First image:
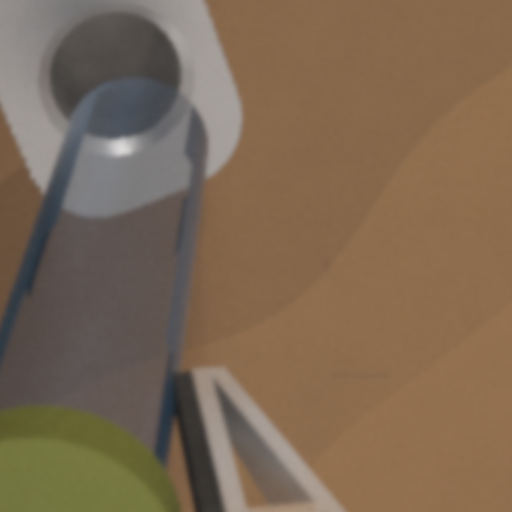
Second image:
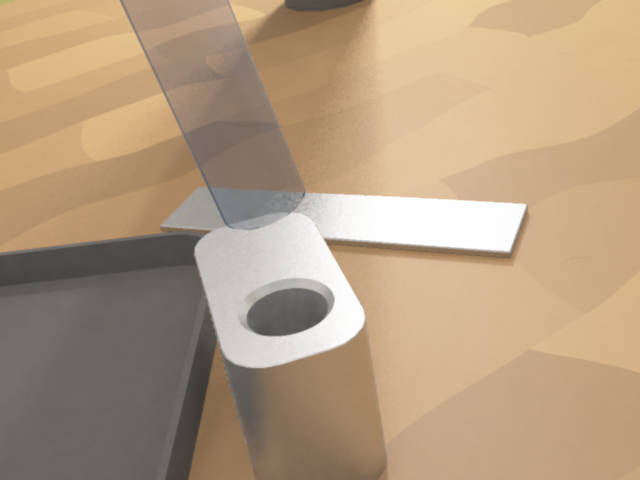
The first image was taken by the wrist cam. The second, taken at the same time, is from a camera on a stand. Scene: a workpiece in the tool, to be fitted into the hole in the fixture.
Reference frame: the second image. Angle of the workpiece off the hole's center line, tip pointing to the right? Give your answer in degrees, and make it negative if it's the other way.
11

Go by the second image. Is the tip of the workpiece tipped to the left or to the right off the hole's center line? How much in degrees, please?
Right, 11°

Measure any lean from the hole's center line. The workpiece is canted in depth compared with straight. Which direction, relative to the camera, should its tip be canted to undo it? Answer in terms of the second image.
Away from the camera
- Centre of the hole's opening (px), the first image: [116, 80]
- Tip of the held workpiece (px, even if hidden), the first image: [137, 144]
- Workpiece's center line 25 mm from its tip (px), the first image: [122, 208]
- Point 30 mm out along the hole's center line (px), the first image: [136, 143]
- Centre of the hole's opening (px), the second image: [286, 305]
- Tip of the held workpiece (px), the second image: [265, 207]
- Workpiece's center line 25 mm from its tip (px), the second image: [226, 118]
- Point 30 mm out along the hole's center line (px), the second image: [265, 207]
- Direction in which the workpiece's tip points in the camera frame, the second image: [0.33, 0.81, 0.48]
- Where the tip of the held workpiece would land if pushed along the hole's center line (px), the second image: [286, 306]
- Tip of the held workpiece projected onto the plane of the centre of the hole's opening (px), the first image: [118, 81]

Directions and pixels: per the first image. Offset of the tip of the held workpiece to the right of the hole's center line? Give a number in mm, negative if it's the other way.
0.1
